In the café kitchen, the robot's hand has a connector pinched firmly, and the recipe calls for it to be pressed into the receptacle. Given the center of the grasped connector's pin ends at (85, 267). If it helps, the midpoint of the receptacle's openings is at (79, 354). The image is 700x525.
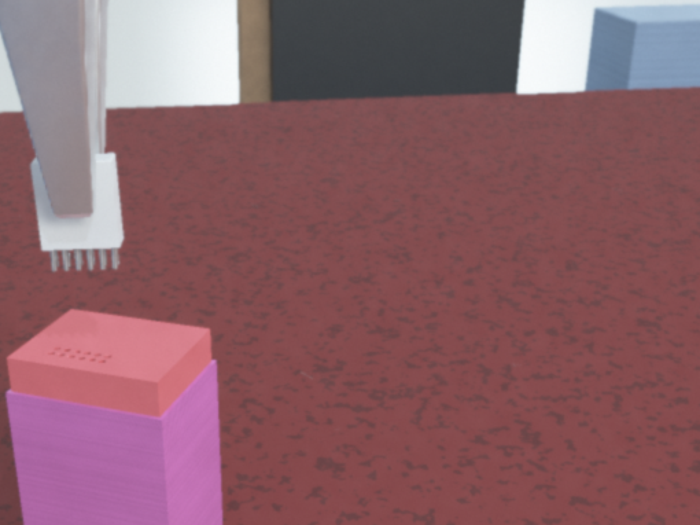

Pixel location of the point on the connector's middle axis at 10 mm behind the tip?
(82, 234)

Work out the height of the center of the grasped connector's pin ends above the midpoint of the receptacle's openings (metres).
0.029 m

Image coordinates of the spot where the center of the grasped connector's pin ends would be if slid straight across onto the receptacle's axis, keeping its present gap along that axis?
(70, 264)

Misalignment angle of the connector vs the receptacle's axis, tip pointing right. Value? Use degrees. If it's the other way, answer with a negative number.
1.2

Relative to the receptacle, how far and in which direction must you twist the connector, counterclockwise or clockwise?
Twist it 20.2° clockwise.

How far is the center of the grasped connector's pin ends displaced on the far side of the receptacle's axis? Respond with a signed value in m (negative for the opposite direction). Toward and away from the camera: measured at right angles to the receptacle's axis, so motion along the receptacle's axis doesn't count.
-0.003
